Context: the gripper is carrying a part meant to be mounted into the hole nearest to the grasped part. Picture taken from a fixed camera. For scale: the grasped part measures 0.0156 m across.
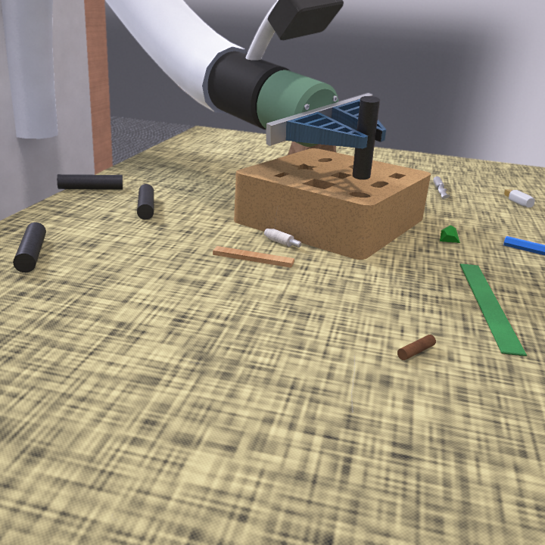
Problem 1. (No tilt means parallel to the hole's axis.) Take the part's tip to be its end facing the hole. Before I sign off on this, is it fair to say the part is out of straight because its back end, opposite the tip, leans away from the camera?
No
